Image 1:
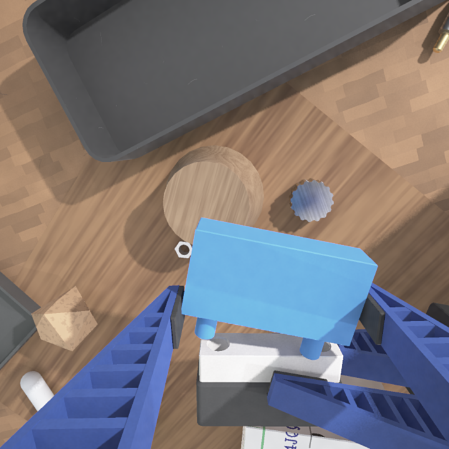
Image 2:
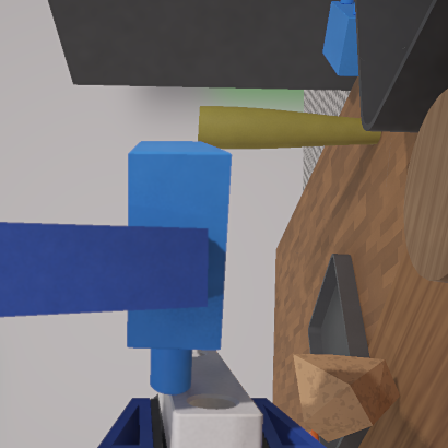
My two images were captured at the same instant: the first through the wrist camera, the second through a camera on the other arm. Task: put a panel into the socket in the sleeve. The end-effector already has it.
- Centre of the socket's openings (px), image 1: (268, 343)
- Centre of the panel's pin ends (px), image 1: (256, 344)
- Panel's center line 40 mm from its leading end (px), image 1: (278, 261)
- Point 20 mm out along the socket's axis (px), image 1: (271, 306)
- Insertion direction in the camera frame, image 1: [-0.01, 0.96, 0.29]
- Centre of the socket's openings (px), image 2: (199, 372)
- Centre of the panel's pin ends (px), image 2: (168, 346)
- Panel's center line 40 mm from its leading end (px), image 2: (172, 187)
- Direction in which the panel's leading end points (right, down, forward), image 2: [-0.01, 0.96, 0.29]
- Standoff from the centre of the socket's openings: 5 mm
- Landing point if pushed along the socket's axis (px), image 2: (168, 366)
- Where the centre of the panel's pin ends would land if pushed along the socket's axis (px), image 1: (256, 354)
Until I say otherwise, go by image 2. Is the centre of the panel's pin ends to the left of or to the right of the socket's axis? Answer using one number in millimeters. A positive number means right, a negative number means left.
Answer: -8
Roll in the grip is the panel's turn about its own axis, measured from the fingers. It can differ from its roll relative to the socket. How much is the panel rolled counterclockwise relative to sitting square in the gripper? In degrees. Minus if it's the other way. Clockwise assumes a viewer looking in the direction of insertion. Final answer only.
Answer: -2
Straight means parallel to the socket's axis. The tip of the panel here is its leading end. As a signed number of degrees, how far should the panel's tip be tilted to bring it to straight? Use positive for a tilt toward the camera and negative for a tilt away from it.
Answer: +10°
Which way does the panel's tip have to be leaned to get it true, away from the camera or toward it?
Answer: Toward
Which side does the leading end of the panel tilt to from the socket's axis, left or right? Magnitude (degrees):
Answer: Left, 1 degree
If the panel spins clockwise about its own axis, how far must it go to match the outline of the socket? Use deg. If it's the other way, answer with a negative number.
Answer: -2
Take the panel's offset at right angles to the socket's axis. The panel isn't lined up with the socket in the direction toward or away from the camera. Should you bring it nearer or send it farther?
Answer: Nearer
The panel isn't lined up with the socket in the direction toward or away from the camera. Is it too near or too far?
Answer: Too far
